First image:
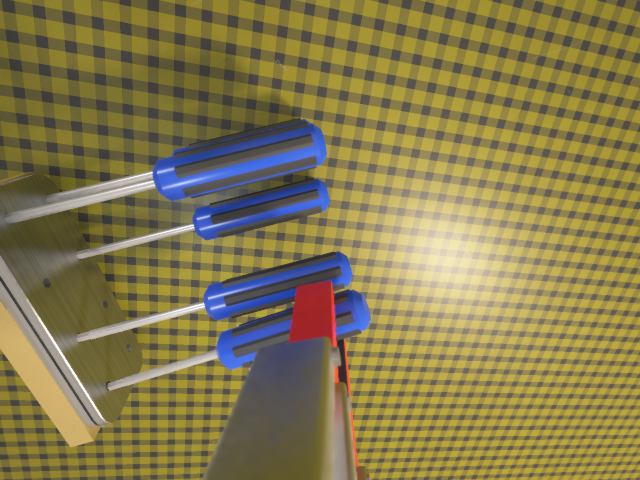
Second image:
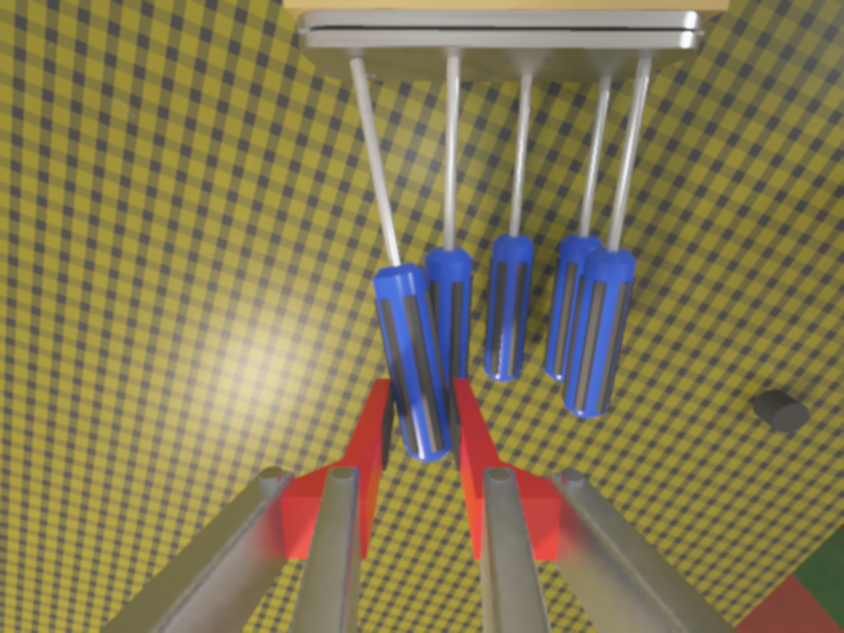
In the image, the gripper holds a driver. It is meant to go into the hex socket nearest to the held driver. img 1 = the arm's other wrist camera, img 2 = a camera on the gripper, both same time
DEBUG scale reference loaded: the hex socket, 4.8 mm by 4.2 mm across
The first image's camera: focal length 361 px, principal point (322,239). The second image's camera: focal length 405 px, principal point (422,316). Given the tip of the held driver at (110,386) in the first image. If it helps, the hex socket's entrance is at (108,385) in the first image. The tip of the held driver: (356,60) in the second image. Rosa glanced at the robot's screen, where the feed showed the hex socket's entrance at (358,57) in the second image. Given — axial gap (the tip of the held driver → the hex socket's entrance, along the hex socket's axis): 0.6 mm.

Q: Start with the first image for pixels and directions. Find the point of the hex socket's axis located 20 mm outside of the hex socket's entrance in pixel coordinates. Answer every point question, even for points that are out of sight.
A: (148,374)

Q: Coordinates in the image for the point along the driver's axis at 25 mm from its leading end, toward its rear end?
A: (151,373)

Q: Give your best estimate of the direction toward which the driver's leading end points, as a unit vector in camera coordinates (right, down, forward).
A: [-0.92, 0.33, 0.21]

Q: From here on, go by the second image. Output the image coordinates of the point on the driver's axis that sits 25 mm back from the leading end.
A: (372,143)

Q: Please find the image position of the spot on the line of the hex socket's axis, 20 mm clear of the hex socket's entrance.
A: (361,128)

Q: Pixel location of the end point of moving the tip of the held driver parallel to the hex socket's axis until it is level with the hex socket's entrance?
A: (356,57)

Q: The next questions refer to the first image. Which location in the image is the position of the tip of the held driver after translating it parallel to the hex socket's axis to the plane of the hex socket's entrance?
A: (108,386)

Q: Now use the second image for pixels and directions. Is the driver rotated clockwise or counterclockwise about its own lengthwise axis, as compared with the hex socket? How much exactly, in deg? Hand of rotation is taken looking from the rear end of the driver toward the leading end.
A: Hard to tell from this view: somewhere between 10.0° clockwise and 27.0° counterclockwise. I'd look again from closer, or from another side.

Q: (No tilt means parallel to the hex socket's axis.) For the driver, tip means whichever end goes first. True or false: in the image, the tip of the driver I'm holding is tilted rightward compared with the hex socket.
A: False

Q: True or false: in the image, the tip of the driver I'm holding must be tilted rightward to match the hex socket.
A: True

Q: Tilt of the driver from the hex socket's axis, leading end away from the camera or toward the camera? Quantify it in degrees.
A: 13.6° away

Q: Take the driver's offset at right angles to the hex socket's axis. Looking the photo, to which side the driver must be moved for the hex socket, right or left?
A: Right

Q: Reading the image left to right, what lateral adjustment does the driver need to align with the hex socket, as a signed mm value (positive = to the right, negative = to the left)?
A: +0.8 mm
